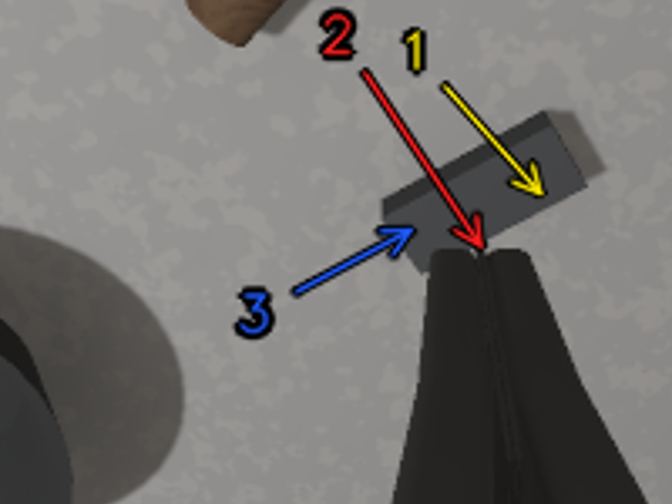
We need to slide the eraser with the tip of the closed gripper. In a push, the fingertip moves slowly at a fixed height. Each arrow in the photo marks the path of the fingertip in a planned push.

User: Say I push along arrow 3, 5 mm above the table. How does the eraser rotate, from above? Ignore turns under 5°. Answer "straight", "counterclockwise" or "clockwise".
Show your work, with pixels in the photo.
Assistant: The push goes from [296, 291] to [410, 230].
In the photo, it goes mostly right.
The center of mass is at [481, 193].
The push's line passes through the center of mass.
Pushing right, through the center of mass, slides it with almost no turn.
Answer: straight
